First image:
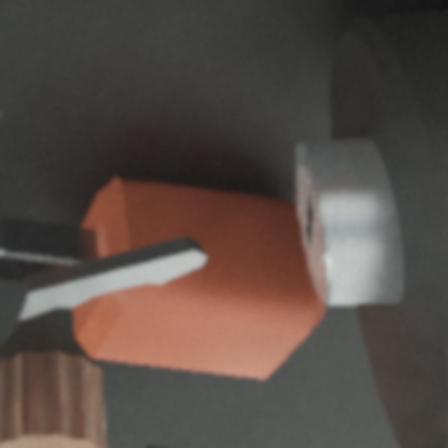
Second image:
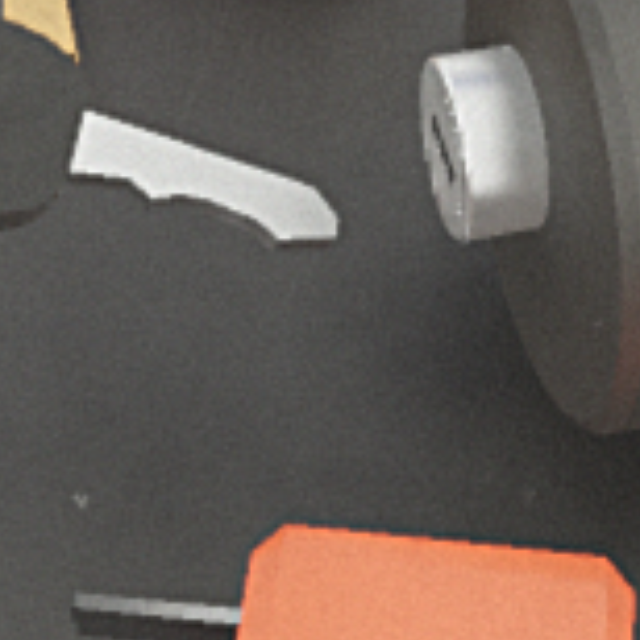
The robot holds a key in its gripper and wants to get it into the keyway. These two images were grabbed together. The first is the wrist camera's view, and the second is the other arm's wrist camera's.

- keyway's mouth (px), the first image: (309, 221)
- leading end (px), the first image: (200, 253)
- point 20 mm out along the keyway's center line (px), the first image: (150, 228)
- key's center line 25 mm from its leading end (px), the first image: (32, 297)
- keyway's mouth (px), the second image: (443, 149)
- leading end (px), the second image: (332, 234)
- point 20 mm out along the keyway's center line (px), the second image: (256, 180)
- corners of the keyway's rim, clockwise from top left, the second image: (433, 110), (455, 173), (453, 190), (432, 127)
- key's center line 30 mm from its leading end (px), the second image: (45, 139)
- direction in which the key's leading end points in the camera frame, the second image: [0.90, 0.32, 0.30]
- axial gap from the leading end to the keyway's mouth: 13.8 mm
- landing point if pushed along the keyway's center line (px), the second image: (463, 211)
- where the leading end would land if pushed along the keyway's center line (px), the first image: (306, 249)
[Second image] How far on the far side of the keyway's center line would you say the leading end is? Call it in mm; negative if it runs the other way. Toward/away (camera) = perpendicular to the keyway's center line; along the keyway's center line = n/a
-4.5
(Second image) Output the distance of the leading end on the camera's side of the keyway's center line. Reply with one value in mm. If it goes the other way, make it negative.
4.5
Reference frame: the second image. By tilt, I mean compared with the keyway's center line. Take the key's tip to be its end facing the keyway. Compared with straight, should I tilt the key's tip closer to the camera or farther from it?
Closer to the camera.
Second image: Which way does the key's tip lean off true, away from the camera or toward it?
Away
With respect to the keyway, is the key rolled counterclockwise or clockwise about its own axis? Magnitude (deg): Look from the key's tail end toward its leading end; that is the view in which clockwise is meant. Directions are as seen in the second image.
clockwise, 2°
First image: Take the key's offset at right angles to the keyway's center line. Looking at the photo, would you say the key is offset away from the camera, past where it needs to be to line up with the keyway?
Yes
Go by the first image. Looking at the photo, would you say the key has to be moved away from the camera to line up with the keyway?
No
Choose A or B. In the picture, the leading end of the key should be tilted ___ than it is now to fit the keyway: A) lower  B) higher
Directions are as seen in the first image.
A
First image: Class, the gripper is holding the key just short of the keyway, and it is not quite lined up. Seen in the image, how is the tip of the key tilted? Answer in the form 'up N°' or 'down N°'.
up 10°
